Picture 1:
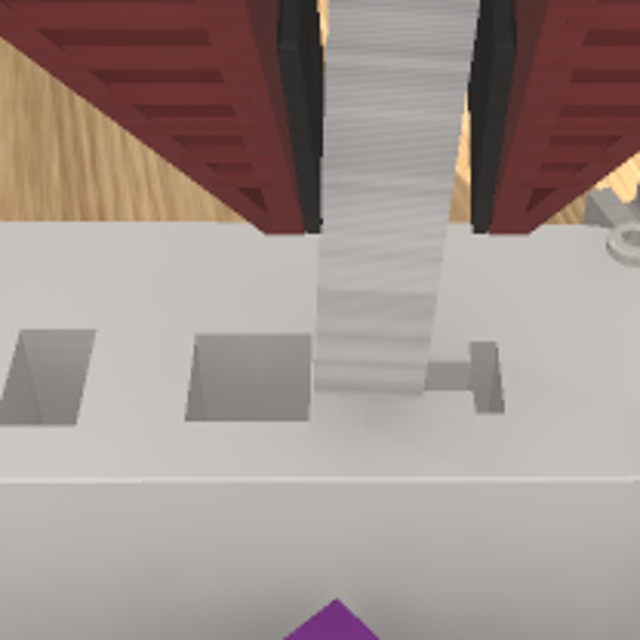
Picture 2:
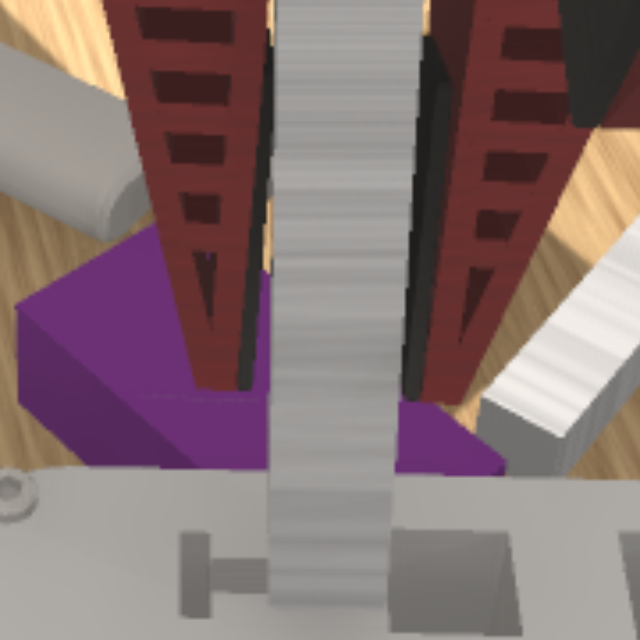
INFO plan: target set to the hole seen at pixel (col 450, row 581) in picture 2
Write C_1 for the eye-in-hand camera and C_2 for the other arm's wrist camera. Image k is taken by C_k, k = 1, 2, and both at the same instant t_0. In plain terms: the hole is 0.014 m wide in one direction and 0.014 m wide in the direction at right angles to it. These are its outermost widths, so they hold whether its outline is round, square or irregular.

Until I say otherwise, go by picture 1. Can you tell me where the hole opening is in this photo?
(250, 376)
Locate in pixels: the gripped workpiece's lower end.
(369, 353)
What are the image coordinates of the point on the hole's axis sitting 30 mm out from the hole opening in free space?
(235, 172)
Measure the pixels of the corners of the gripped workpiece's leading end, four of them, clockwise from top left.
(318, 310), (421, 315), (422, 398), (313, 393)
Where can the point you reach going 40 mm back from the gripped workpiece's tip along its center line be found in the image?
(393, 81)
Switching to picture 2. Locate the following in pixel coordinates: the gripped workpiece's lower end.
(325, 566)
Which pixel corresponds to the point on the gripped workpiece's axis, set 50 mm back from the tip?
(339, 197)
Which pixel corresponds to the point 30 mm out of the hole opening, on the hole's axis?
(484, 394)
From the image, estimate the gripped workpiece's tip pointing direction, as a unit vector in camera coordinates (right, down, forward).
[0.05, 0.79, 0.61]
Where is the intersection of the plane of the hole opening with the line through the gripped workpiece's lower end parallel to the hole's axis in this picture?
(323, 583)
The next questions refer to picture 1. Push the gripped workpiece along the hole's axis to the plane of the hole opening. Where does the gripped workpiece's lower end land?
(368, 371)
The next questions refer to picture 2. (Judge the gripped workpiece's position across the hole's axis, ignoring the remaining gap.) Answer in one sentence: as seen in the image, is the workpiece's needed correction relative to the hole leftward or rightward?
Its needed correction is rightward.
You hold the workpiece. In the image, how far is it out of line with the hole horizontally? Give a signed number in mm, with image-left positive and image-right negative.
+13 mm
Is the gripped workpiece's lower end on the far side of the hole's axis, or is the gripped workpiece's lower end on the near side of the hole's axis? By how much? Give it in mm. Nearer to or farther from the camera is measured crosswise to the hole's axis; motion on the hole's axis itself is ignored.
near side, 3 mm
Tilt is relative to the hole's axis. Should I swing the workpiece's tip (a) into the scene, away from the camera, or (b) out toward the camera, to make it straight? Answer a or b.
a
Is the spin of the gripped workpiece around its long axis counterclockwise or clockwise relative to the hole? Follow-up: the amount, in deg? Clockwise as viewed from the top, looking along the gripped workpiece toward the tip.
clockwise, 1°
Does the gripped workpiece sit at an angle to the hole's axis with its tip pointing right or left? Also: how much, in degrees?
right, 3°
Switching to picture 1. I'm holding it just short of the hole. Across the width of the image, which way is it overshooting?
To the right.
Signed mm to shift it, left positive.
14 mm
